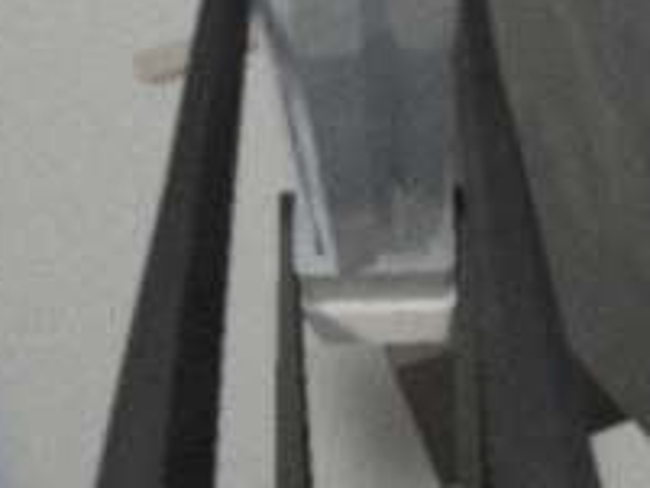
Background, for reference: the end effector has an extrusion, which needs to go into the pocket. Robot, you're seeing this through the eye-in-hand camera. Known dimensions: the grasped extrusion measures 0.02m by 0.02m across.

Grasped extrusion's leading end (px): [366, 210]
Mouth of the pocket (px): [373, 199]
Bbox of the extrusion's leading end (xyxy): [292, 142, 441, 281]
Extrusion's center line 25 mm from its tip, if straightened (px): [361, 159]
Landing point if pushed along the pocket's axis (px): [367, 221]
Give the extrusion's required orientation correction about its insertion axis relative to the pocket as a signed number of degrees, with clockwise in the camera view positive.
25°
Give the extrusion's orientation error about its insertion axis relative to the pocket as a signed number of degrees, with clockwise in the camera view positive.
-25°
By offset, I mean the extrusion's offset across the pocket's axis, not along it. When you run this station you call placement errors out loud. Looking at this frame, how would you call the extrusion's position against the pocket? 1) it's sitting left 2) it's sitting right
1
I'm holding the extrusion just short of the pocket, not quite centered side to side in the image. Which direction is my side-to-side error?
Leftward.
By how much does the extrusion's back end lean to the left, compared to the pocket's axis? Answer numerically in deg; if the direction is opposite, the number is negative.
0
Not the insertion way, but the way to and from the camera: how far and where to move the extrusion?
4 mm farther from the camera
